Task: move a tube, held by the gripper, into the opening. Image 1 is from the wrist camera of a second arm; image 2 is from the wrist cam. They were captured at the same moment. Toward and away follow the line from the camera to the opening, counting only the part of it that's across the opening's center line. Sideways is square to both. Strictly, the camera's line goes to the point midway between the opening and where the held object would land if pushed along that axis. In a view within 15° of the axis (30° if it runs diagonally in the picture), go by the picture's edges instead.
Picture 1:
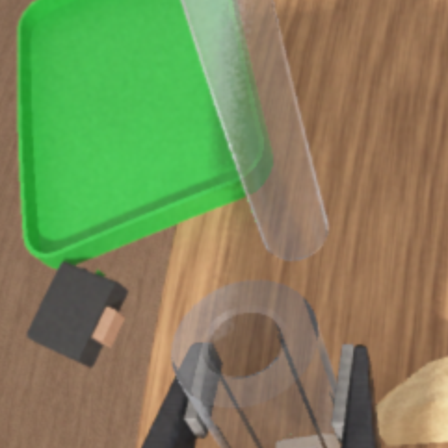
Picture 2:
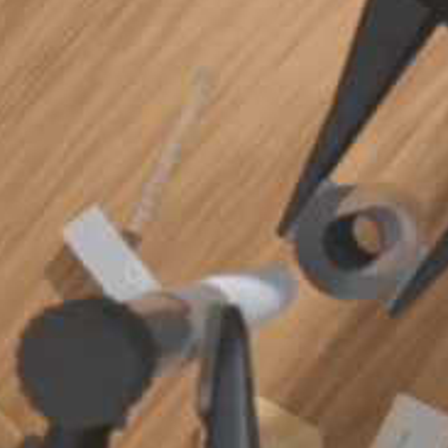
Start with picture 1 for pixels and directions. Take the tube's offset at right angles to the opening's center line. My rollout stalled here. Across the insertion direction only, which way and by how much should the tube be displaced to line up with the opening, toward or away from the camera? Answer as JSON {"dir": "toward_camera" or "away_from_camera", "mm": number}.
{"dir": "toward_camera", "mm": 10.1}

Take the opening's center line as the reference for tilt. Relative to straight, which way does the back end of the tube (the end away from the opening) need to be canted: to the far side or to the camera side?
Far side

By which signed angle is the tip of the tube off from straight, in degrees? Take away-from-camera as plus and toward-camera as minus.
+2°

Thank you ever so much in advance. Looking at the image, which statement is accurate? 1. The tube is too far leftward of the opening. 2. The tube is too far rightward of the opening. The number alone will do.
2

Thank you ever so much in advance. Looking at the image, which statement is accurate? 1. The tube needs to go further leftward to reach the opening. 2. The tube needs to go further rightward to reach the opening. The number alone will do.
1
